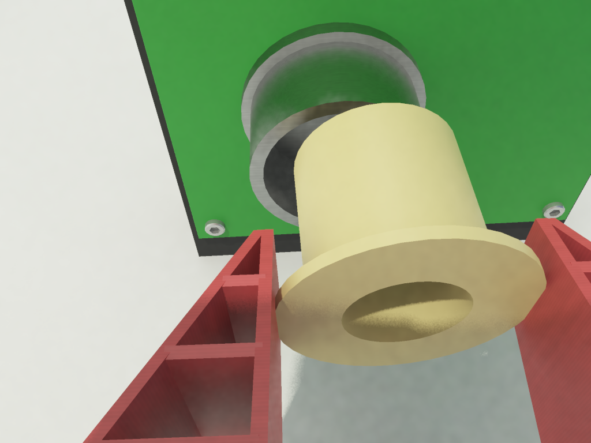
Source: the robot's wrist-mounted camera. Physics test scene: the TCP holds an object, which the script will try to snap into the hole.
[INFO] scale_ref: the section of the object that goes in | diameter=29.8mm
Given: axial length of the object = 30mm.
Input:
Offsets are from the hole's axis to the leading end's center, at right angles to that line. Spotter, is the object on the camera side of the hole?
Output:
Yes

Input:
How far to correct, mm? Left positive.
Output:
7 mm

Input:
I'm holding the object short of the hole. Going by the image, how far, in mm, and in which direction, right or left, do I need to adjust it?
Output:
7 mm, left

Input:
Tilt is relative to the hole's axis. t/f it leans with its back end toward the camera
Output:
false

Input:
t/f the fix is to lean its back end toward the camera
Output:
true
